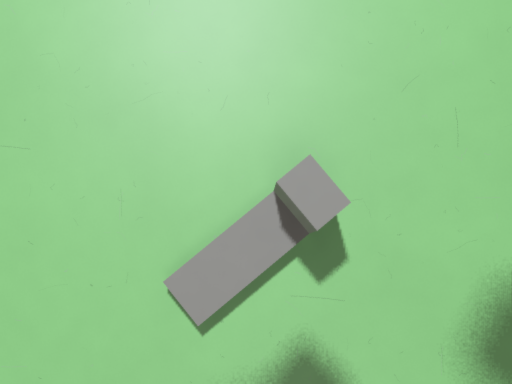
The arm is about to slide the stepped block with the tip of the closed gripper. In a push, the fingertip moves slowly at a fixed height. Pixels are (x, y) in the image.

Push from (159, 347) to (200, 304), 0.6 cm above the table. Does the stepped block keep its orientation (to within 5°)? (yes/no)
yes

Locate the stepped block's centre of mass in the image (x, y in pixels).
(273, 226)
